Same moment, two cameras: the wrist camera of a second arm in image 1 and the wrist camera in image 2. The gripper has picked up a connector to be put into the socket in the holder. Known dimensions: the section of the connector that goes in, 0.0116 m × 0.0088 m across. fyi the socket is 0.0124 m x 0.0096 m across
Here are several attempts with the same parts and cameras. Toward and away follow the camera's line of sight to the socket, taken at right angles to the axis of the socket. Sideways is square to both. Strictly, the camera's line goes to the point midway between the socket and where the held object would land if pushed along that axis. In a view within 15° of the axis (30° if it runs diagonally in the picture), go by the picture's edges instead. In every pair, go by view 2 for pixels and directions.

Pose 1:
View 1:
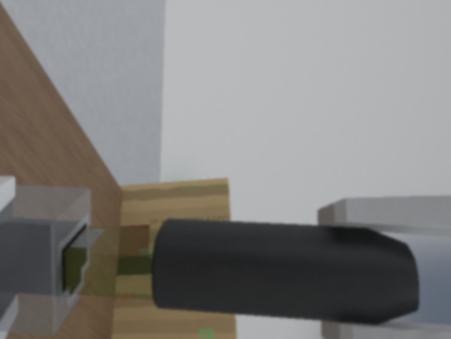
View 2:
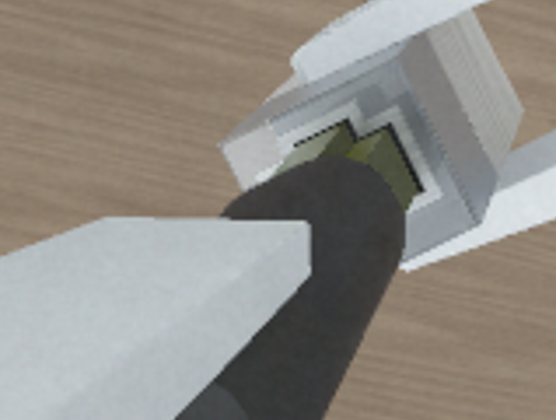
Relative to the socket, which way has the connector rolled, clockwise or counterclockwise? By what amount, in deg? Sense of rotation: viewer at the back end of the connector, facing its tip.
0°

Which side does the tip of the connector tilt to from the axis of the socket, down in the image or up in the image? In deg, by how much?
0°

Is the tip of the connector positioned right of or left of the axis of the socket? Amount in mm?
left, 0.1 mm

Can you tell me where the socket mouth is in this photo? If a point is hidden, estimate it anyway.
(349, 185)

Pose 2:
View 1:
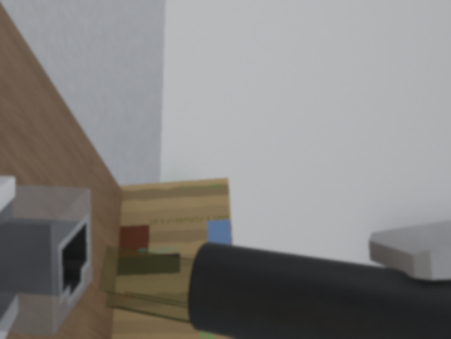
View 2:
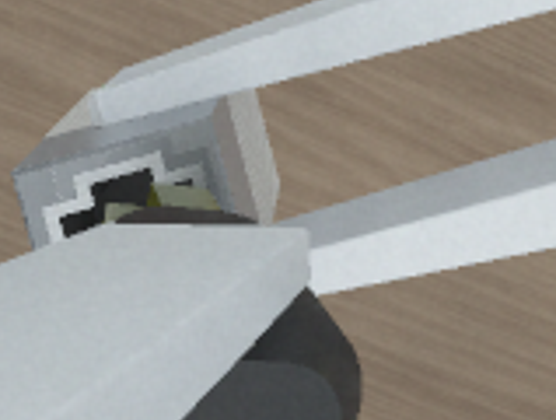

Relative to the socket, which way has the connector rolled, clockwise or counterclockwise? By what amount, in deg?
clockwise, 26°

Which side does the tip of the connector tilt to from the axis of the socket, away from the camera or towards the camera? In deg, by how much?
away, 7°

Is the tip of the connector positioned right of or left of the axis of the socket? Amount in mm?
right, 3.0 mm

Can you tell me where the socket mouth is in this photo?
(135, 233)

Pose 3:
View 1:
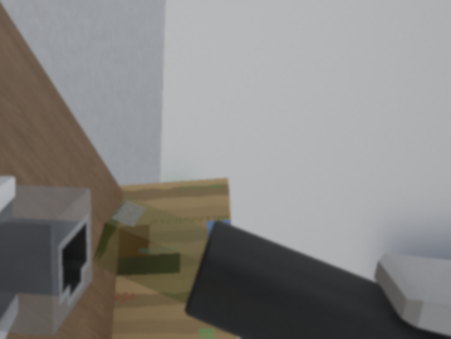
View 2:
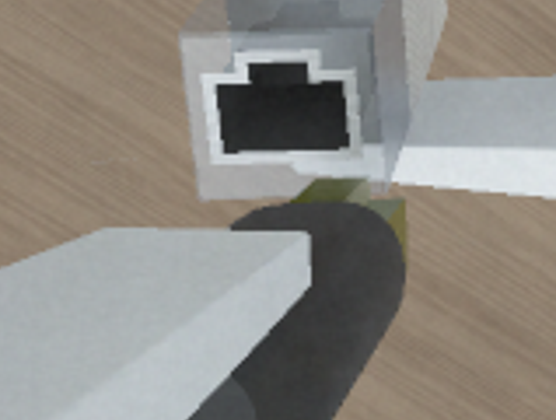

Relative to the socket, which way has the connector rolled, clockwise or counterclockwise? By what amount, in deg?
counterclockwise, 1°

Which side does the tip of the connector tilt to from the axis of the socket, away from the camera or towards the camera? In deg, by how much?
away, 17°

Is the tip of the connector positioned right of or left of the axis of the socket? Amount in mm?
right, 9.9 mm

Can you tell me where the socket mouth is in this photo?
(283, 117)

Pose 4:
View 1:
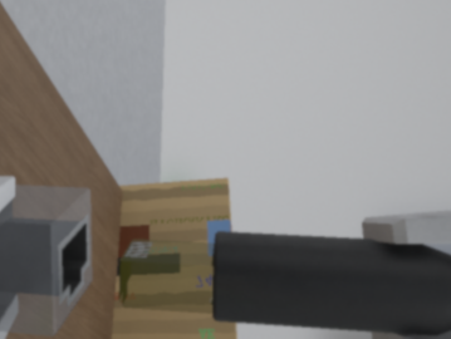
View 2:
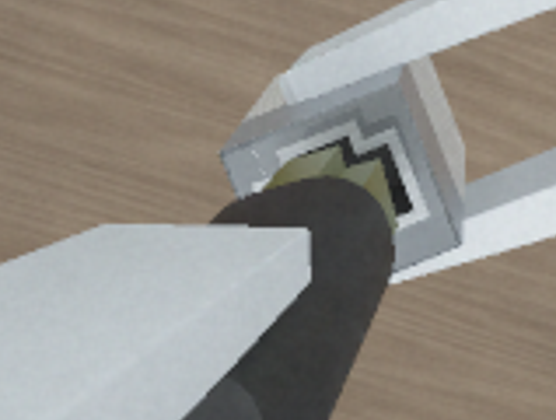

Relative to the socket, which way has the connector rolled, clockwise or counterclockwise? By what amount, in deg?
clockwise, 6°

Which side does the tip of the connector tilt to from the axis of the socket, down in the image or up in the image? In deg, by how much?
0°

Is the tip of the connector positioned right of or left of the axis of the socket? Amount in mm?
left, 0.4 mm

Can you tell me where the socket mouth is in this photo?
(341, 200)
